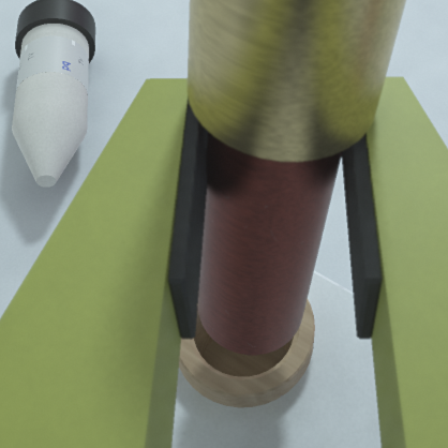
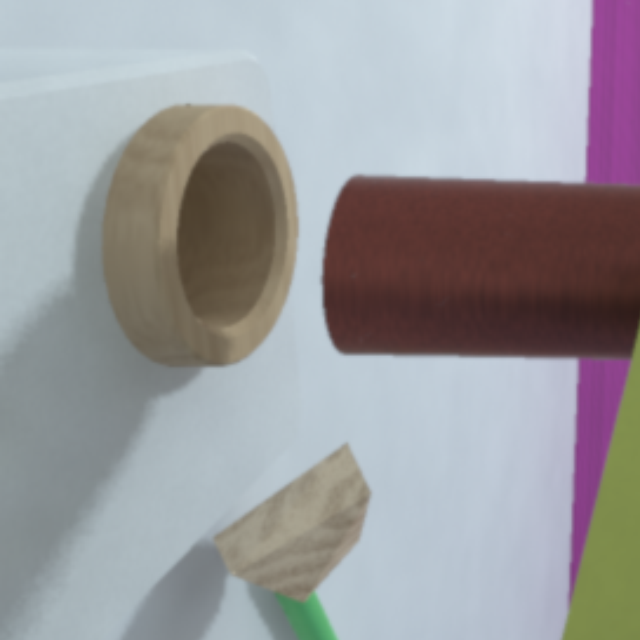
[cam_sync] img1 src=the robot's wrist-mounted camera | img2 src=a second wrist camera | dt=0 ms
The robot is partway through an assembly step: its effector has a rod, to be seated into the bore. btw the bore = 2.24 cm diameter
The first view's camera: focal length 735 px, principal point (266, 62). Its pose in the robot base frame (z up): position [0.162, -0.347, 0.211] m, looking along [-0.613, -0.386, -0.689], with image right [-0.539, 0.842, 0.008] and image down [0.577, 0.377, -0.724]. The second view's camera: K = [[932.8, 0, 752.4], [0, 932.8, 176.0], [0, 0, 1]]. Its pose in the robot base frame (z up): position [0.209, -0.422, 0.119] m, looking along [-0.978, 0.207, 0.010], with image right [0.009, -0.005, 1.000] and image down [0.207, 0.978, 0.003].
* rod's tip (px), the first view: (251, 304)
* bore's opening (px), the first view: (243, 323)
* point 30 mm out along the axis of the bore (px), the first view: (241, 248)
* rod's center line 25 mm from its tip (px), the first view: (261, 230)
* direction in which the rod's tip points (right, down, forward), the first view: [-0.09, 0.75, 0.66]
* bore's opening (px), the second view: (238, 234)
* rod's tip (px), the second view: (354, 263)
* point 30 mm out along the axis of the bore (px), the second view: (487, 235)
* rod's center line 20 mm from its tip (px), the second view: (524, 268)
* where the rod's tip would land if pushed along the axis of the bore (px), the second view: (233, 263)
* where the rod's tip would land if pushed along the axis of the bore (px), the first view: (251, 337)
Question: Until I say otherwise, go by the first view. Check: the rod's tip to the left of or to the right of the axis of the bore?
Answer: right
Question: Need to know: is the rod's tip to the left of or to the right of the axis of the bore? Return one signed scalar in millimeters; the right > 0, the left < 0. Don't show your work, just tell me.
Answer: 1.6
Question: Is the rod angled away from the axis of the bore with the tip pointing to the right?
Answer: no
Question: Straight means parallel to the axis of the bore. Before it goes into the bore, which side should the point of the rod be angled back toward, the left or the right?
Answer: It should be angled back toward the right.
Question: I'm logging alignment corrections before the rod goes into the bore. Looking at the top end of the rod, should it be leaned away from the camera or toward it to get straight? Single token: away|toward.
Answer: toward
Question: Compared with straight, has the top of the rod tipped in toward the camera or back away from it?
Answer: It has tipped 2 degrees back away from the camera.
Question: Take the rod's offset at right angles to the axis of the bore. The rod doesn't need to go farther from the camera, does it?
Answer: Yes, it does.
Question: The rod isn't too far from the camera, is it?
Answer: No, it isn't.
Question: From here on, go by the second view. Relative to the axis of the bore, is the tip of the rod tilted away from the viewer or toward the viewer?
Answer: toward
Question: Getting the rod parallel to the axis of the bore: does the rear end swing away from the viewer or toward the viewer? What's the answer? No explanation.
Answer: toward
